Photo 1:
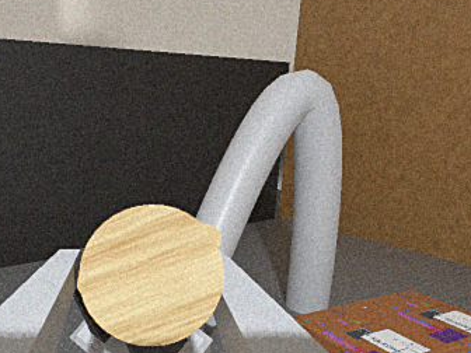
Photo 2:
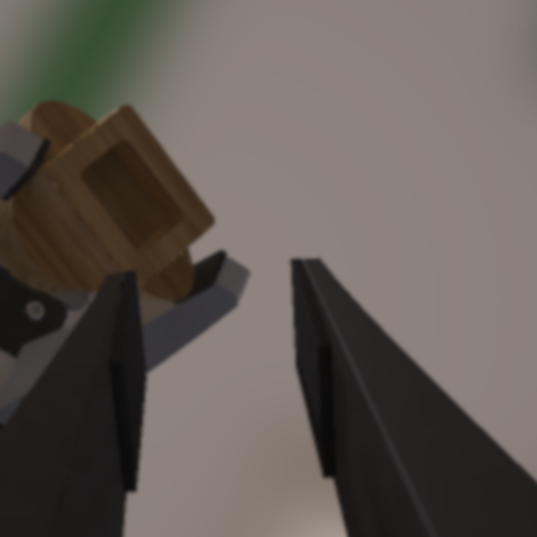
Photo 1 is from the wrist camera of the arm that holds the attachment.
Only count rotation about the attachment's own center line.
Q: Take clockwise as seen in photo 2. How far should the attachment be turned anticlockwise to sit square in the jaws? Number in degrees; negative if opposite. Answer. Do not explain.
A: 21

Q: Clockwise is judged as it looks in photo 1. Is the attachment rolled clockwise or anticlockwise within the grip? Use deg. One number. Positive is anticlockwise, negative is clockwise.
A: 21

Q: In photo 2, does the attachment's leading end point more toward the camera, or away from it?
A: toward
